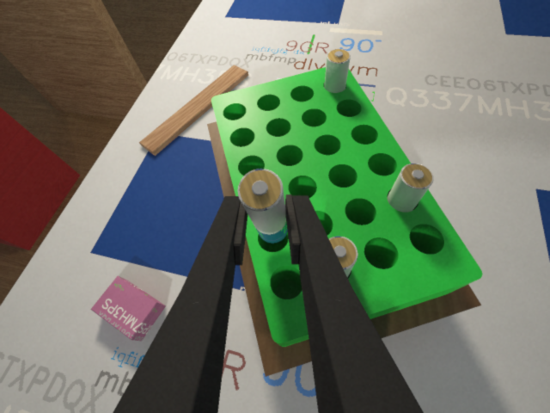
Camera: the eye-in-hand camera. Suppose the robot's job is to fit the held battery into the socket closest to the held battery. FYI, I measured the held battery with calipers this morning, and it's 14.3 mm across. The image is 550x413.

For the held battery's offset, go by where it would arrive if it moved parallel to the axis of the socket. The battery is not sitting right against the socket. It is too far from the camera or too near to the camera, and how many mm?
Too far from the camera, by 0.8 mm.

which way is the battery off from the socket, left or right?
right

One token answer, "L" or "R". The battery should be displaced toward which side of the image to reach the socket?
L

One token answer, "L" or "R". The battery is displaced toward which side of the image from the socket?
R

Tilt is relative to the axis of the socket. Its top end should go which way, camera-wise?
Away from the camera.
